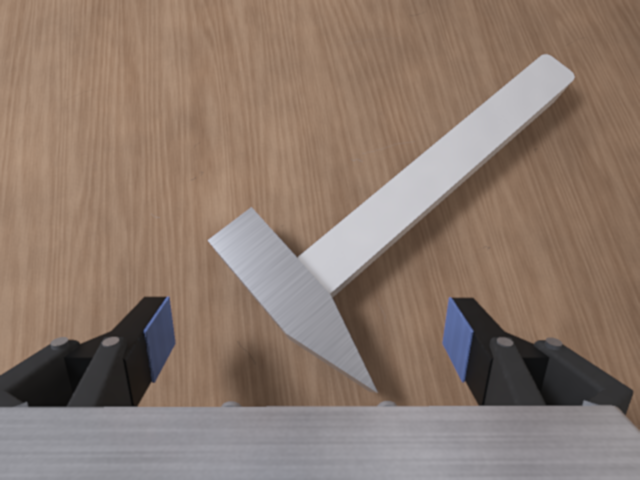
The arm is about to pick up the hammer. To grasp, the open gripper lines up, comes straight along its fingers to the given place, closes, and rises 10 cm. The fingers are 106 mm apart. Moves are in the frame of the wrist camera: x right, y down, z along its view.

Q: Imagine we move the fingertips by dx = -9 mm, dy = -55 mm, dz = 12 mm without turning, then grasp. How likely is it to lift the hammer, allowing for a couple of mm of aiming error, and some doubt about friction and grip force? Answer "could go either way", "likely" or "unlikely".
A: unlikely

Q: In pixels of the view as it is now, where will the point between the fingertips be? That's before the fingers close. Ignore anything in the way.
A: (290, 183)
